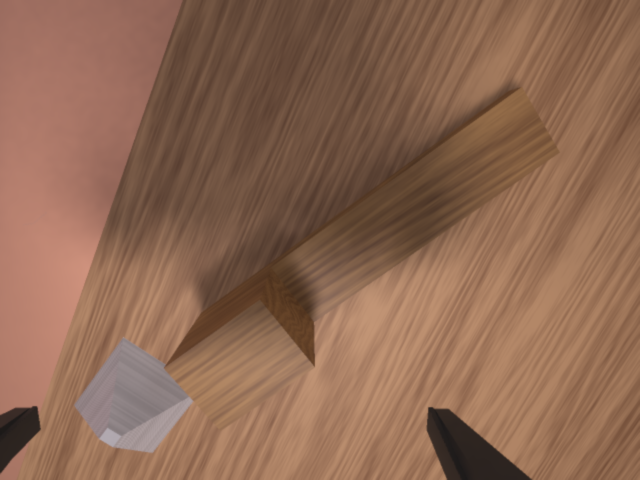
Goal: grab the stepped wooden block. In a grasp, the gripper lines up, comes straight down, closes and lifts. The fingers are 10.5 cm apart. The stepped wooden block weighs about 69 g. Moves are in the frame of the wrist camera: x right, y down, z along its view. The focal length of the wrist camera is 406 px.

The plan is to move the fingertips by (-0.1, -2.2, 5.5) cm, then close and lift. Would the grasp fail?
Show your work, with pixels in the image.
Open fingertips: (131, 303) and (389, 306)
Their height above the table: 2.5 cm
Way in: clear.
The fingers overlap it by 2.5 cm from their tips.
They meet a corner or a slope.
That's too steep for friction to hold.
Answer: Yes

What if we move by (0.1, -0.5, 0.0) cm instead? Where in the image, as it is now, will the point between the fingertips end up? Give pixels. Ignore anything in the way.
(239, 401)

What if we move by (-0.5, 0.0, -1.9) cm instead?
(194, 455)

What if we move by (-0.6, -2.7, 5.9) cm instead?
(251, 290)

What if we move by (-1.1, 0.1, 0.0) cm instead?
(196, 420)

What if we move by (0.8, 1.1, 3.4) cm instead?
(278, 408)

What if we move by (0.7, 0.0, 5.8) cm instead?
(280, 356)
